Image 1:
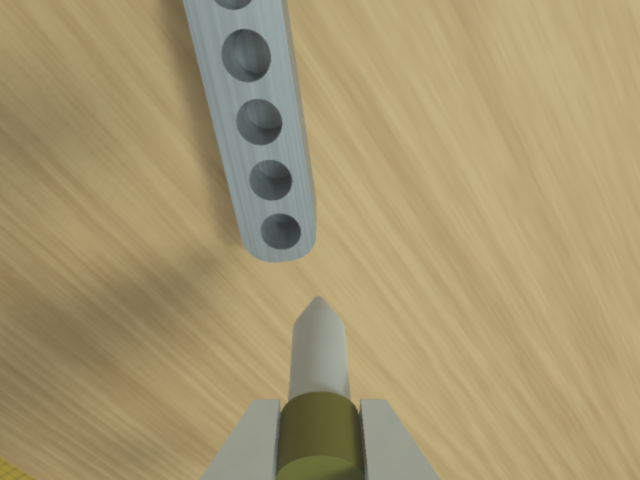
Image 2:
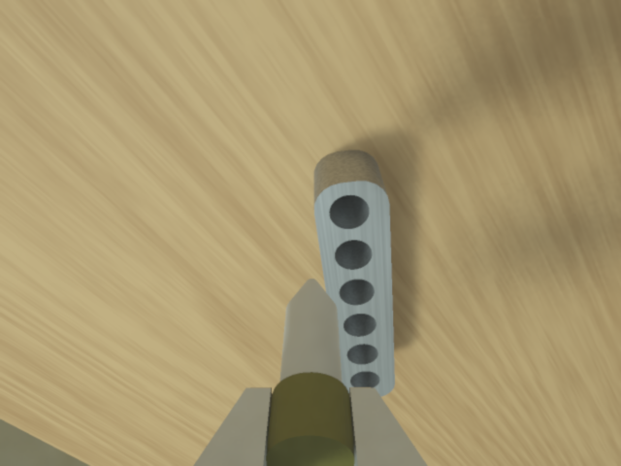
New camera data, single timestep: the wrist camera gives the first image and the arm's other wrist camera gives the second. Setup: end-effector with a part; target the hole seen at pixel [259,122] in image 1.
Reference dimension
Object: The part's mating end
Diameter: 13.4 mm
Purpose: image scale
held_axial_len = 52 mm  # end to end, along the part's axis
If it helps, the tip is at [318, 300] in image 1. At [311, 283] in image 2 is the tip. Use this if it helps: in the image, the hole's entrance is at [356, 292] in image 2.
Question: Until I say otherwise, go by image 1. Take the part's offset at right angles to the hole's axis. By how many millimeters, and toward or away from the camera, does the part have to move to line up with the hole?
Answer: 36.1 mm toward the camera.
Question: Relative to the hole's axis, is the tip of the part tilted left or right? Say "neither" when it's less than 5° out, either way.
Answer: neither
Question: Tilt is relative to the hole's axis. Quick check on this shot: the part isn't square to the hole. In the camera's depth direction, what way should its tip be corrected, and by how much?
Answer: Away from the camera, 2°
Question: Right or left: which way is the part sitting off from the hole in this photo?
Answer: right
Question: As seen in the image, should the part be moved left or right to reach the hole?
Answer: Left
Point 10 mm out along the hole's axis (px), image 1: [255, 130]
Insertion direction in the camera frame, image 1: [0.00, -0.47, 0.88]
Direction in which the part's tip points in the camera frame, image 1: [-0.01, -0.51, 0.86]
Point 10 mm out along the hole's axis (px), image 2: [359, 309]
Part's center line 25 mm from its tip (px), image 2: [311, 349]
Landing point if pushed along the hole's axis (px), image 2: [311, 209]
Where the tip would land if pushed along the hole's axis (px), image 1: [318, 234]
